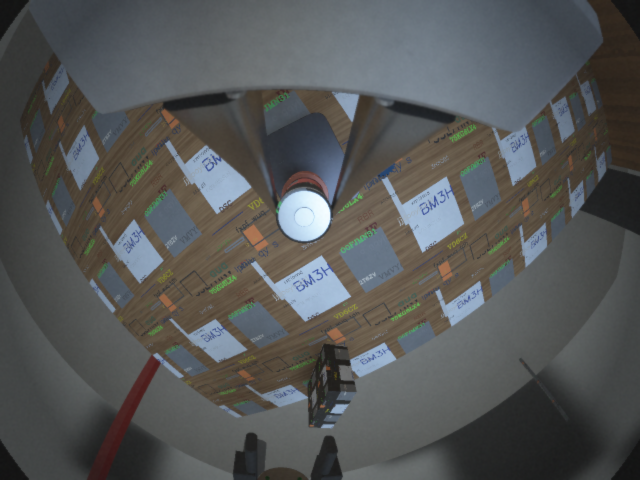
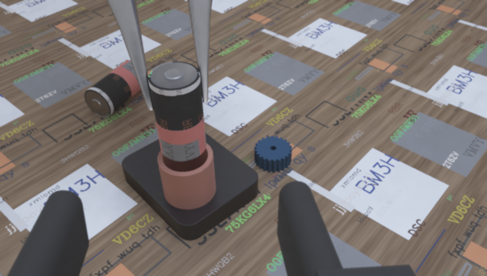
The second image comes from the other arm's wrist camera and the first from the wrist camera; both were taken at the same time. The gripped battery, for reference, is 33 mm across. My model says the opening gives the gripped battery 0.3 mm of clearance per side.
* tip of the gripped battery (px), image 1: (304, 198)
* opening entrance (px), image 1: (305, 196)
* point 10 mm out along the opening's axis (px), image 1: (304, 198)
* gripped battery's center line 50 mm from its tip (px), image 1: (304, 212)
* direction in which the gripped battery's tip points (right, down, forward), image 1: [-0.06, -0.34, 0.94]
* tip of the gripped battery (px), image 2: (183, 145)
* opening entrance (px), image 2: (185, 155)
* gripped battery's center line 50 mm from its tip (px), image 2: (176, 89)
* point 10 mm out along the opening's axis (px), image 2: (183, 145)
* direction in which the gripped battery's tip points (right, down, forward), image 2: [0.01, 0.75, 0.66]
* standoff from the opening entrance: 9.9 mm
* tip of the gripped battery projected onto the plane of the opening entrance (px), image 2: (185, 155)
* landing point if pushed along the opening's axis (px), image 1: (304, 196)
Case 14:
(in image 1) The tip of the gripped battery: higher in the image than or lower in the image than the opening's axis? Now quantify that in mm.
higher, 0.2 mm
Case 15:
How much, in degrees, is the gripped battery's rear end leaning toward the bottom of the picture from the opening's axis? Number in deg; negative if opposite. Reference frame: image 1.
0
